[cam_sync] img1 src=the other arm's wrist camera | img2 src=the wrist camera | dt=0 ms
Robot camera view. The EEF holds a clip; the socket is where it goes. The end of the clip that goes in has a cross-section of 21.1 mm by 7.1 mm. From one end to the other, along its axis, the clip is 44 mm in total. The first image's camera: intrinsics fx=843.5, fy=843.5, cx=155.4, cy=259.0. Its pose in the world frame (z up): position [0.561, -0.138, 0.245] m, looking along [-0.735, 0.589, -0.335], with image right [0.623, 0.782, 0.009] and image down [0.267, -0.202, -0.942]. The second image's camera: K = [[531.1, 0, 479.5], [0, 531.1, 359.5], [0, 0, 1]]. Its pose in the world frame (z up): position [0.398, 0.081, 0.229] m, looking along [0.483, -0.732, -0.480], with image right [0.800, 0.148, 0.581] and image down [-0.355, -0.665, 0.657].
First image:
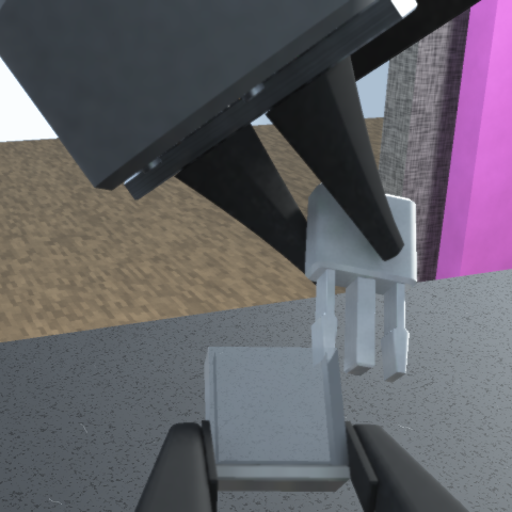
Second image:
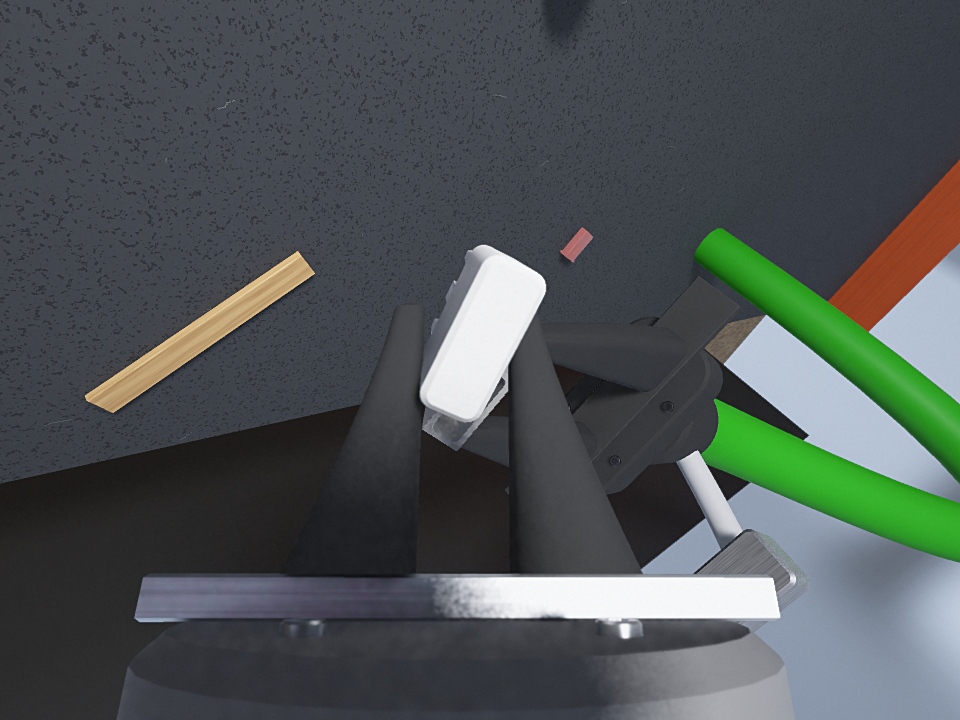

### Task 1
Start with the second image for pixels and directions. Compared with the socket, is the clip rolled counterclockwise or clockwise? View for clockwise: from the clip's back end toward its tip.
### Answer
Counterclockwise
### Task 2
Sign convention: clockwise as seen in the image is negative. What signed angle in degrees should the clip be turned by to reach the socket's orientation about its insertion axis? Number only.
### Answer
-10
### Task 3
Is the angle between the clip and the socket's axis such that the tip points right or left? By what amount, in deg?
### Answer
4 degrees left
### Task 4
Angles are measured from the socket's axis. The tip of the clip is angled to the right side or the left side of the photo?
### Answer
It is angled to the left side.
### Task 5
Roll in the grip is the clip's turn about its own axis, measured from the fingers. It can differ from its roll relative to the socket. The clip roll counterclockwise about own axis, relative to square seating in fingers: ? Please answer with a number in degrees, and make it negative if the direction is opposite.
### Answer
-26
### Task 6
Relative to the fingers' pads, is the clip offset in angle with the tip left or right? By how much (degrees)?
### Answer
4 degrees left
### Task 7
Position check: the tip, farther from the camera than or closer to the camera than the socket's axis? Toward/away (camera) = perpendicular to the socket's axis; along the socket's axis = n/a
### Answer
Closer
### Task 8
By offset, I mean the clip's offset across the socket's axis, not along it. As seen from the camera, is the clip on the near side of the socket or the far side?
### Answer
near
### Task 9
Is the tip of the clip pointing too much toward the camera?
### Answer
No
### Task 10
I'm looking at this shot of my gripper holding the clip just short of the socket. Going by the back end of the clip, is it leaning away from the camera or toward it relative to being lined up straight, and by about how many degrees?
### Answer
Toward the camera, 5°
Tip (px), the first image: (359, 370)
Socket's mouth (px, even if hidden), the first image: (269, 356)
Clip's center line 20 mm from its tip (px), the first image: (360, 288)
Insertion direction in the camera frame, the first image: [0.00, 0.90, -0.44]
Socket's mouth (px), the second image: (468, 405)
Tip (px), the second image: (463, 295)
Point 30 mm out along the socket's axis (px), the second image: (468, 472)
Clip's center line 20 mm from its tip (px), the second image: (470, 312)
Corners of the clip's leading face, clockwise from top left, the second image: (468, 249), (496, 264), (459, 338), (431, 325)
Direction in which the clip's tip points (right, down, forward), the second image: [-0.09, -0.28, 0.96]
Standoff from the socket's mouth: 3.5 mm
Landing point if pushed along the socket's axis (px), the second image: (463, 291)
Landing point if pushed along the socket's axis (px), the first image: (360, 386)
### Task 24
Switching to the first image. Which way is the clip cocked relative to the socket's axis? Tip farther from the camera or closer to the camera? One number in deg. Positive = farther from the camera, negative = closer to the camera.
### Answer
-1
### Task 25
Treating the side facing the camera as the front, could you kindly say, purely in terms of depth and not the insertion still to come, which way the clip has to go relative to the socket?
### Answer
Toward the front
